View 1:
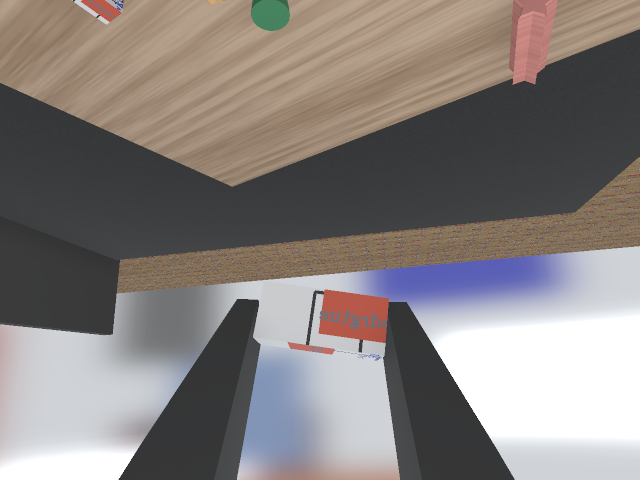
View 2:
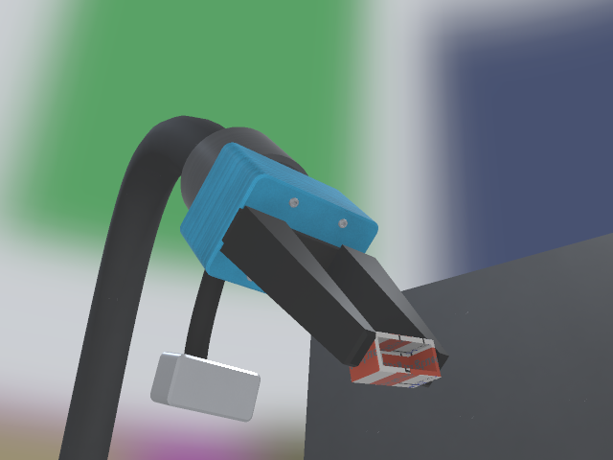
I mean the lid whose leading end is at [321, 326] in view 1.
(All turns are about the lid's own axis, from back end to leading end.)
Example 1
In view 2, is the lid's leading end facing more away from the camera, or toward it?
Toward

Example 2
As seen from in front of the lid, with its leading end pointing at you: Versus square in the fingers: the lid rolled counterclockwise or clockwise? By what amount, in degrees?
7 degrees counterclockwise

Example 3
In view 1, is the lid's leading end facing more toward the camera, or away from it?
Away

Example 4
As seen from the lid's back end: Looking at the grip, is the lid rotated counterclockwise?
No
